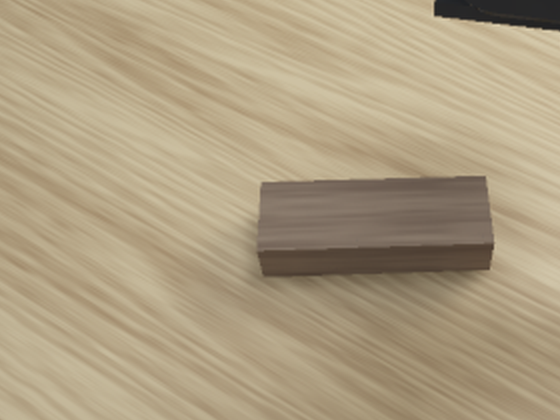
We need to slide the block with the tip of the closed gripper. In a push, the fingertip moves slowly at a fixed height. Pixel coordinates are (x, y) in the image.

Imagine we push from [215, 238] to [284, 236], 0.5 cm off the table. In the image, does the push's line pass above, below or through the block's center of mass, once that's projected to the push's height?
Through it

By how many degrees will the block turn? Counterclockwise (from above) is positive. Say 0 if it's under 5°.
0
